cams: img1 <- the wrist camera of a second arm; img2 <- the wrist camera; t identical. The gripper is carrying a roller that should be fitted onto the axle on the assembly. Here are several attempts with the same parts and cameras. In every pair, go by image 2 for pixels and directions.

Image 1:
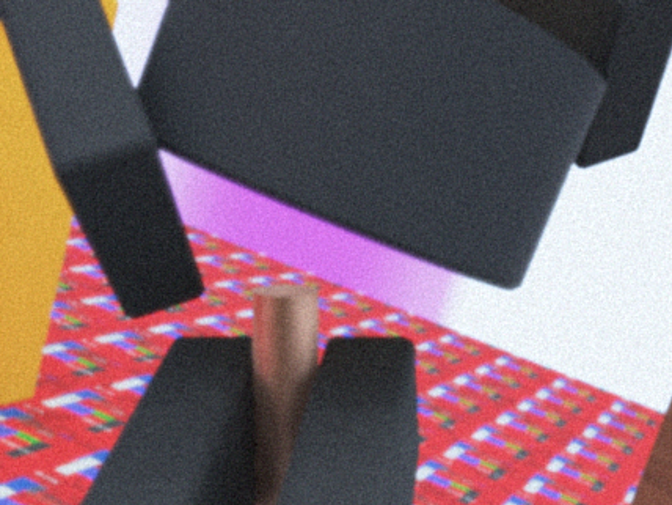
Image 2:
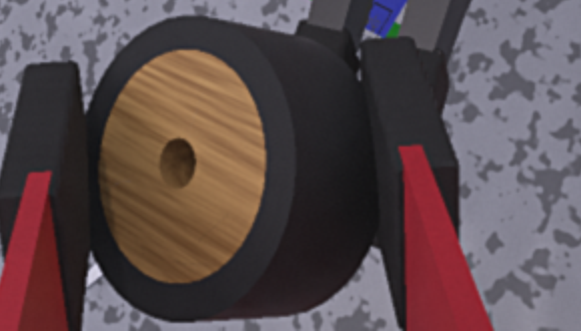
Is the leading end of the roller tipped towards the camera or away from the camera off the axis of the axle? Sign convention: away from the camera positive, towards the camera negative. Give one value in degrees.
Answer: -20
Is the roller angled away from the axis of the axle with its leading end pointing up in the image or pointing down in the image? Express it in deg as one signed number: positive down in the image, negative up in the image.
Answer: -8
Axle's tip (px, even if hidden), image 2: (315, 170)

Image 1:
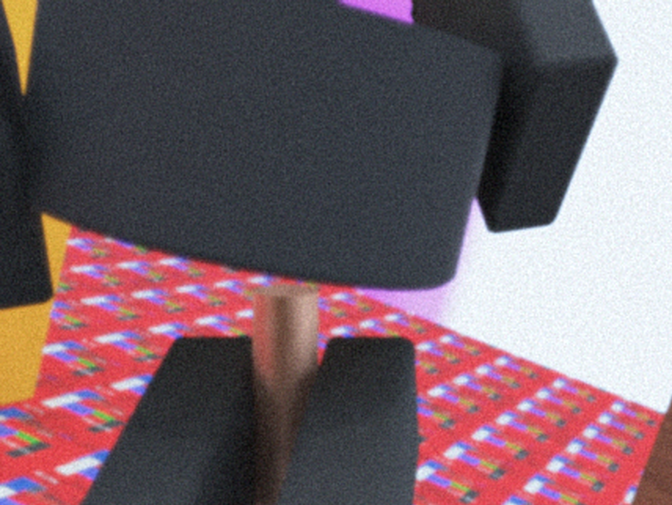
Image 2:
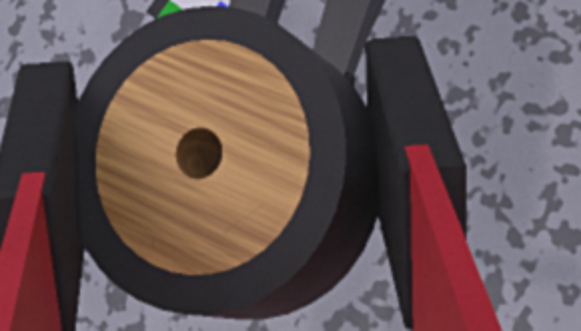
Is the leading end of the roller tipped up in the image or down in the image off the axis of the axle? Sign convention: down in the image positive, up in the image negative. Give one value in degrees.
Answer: 1
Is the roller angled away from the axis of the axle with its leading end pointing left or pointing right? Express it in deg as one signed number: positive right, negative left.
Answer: 11
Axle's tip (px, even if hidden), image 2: (232, 188)

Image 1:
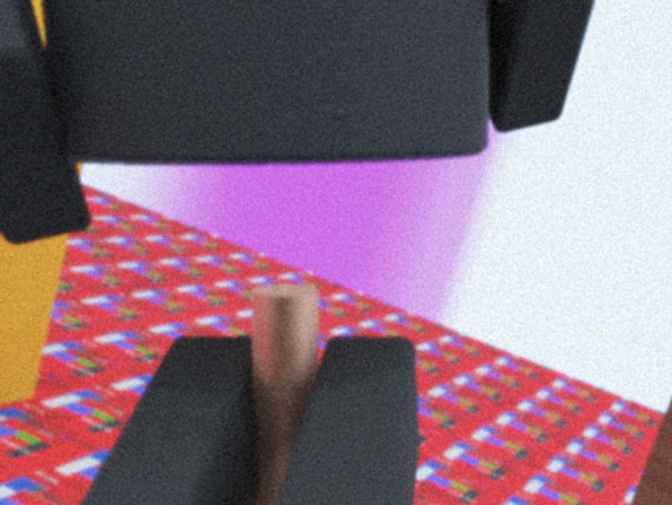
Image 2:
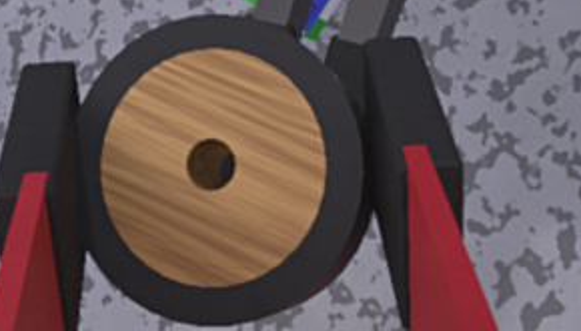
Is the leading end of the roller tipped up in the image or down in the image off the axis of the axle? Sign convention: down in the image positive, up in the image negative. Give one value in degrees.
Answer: -2
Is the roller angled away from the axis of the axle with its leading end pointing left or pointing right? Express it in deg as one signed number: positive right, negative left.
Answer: -2
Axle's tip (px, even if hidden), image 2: (261, 158)

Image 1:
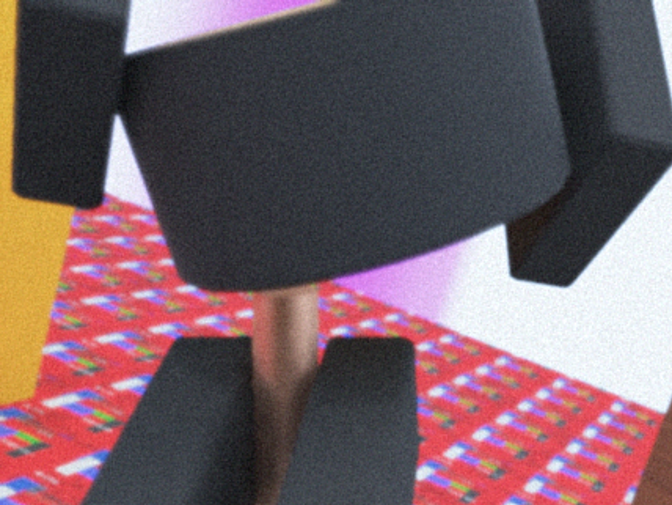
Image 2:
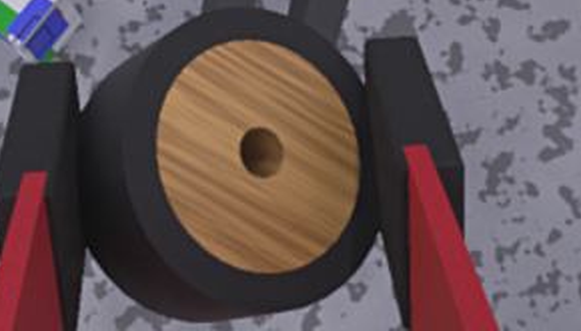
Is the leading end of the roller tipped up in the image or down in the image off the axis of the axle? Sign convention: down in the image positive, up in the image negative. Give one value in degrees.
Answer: 2
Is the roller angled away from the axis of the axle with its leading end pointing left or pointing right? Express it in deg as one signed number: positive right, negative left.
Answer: -17
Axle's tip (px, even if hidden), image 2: (250, 165)

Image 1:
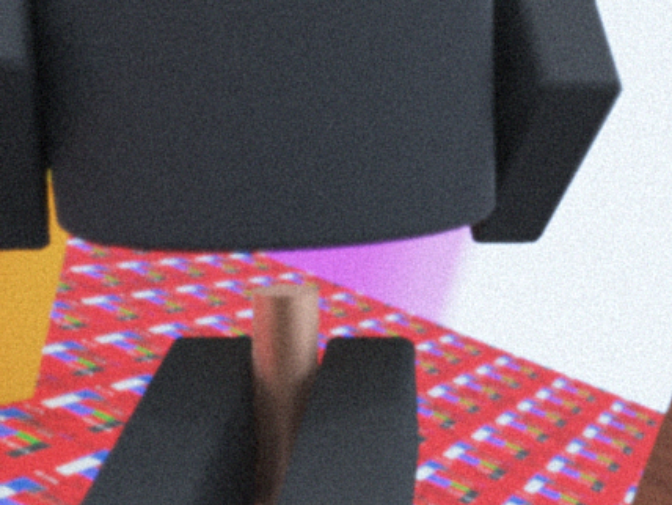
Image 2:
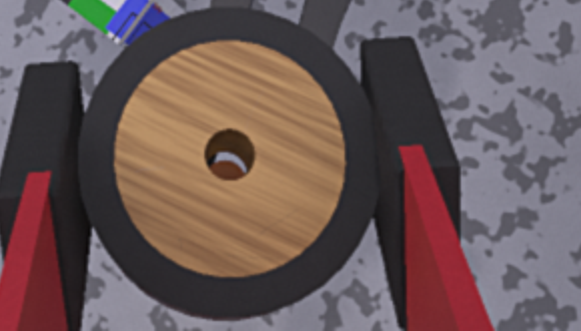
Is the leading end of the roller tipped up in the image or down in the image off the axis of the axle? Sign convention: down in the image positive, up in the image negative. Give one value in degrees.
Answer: 1
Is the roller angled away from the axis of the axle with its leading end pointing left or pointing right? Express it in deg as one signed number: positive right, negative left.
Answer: -3
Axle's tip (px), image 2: (225, 181)

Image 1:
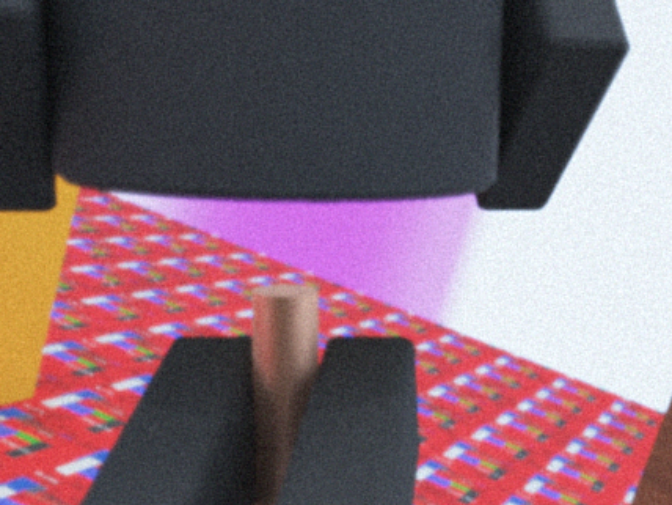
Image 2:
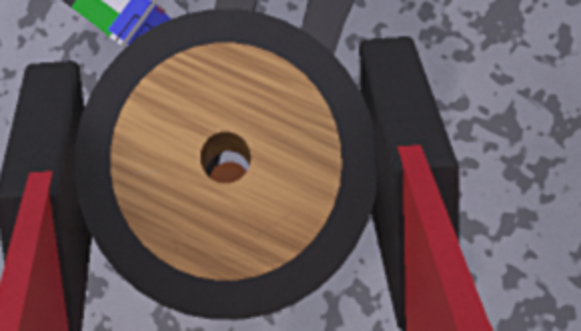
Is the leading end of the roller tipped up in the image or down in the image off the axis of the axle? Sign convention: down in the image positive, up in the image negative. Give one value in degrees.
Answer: 0
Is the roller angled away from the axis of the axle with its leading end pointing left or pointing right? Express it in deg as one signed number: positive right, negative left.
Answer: 0
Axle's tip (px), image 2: (229, 182)
